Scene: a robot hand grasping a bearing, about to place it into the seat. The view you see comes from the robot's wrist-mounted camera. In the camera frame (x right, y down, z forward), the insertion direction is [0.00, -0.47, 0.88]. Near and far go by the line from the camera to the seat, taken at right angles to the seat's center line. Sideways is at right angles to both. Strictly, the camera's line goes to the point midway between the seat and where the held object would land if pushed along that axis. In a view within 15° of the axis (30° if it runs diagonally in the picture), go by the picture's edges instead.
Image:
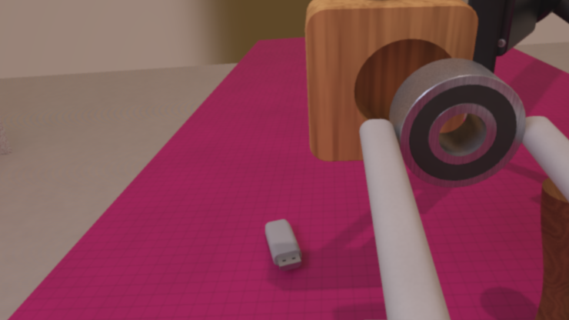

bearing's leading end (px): (445, 113)
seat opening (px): (406, 90)
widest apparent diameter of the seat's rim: 108 px
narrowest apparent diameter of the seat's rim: 94 px
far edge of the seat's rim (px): (428, 129)
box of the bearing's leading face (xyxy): [389, 58, 502, 162]
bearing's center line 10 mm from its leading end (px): (454, 124)
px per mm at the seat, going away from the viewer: 2.2
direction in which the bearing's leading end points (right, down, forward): [-0.04, -0.44, 0.90]
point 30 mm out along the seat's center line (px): (422, 123)
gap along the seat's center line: 18.3 mm
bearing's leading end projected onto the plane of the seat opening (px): (434, 94)
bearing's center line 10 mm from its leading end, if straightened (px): (453, 125)

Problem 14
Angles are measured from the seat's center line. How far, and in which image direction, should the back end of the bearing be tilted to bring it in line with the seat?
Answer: 3° to the left

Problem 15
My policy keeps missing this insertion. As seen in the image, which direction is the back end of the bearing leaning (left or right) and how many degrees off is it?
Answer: Right, 3 degrees

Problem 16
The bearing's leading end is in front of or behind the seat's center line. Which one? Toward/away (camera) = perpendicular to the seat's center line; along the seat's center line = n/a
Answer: behind

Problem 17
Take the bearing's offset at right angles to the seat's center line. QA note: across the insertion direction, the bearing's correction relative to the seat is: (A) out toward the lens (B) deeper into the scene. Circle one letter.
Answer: A

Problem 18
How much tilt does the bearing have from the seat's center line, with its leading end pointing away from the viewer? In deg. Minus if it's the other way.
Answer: 0
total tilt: 3 deg
